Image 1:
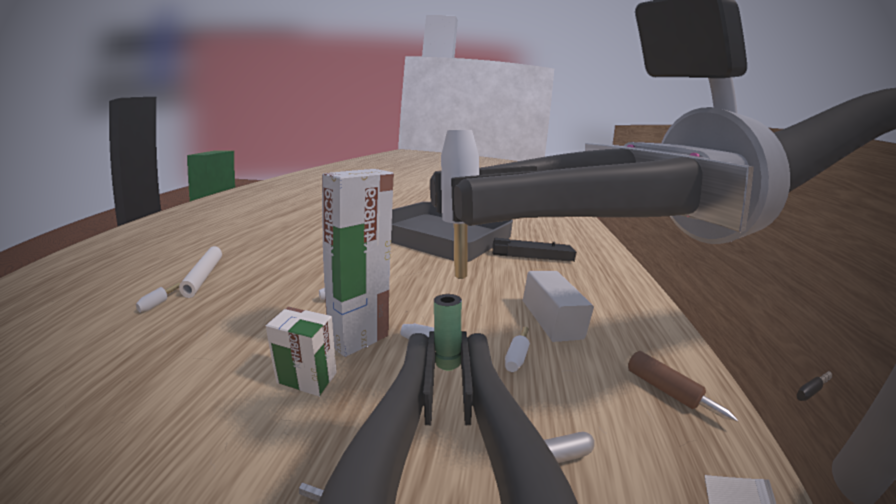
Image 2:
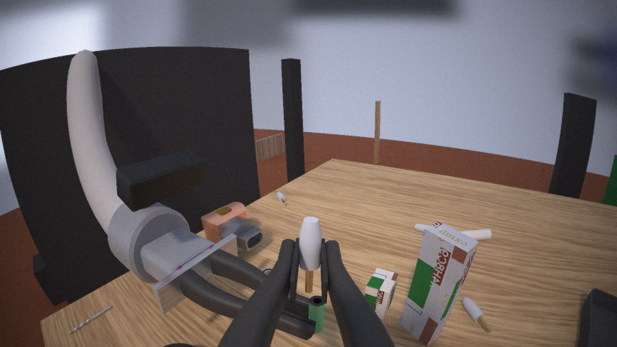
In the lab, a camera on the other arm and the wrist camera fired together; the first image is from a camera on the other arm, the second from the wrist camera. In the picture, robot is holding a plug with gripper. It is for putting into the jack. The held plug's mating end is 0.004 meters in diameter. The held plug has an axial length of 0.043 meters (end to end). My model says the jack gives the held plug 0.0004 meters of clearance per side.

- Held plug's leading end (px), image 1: (461, 277)
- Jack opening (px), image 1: (447, 299)
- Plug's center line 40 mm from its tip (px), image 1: (459, 141)
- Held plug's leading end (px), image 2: (308, 291)
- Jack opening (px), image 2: (317, 300)
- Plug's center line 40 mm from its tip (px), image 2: (310, 225)
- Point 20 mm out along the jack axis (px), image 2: (318, 273)
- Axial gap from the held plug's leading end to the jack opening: 0.0093 m
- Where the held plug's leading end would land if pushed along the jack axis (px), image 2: (308, 303)
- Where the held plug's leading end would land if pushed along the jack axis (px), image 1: (460, 304)
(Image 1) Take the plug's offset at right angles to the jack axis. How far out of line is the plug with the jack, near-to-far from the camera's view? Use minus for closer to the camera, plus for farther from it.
-3.6 mm
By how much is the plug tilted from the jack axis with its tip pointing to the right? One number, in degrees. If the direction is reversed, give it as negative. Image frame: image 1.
0.5
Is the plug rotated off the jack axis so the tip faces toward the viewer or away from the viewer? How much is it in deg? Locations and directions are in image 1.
0.0 deg
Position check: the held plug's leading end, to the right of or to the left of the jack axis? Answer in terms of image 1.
Right
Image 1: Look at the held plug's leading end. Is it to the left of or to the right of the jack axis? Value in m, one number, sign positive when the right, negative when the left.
0.0042
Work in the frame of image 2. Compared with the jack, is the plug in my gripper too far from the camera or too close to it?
It's too close to the camera.
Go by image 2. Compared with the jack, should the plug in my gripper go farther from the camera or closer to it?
It should go farther from the camera.
